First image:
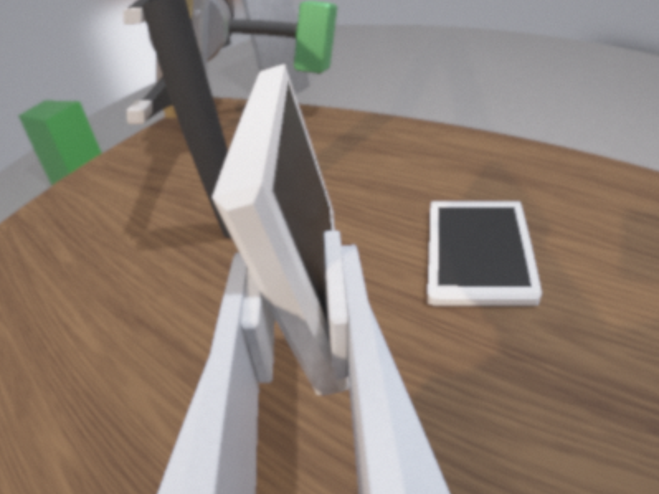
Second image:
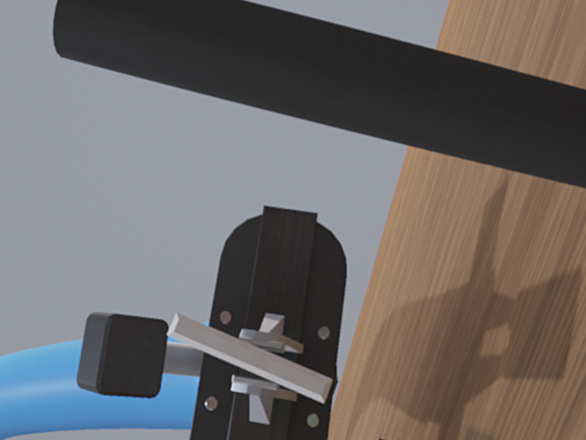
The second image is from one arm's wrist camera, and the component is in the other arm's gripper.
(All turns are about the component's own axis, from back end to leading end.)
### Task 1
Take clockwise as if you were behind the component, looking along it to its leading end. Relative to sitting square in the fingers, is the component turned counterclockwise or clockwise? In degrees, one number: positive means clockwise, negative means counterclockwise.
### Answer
-13
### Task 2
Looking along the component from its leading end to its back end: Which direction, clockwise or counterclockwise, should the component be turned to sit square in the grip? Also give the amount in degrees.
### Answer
13° counterclockwise
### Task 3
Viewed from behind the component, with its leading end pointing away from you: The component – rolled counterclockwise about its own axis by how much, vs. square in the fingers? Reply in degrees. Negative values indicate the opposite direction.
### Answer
13
